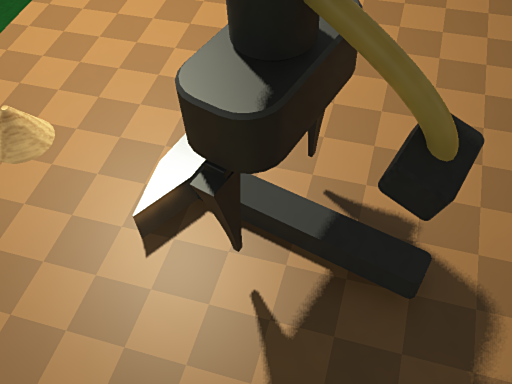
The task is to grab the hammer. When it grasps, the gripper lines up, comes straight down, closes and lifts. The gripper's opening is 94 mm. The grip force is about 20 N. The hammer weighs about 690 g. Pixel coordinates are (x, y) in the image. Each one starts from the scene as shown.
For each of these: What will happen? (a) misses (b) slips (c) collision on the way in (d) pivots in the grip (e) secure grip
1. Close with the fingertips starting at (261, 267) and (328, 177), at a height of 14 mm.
d
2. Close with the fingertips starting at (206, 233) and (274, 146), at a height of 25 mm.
a
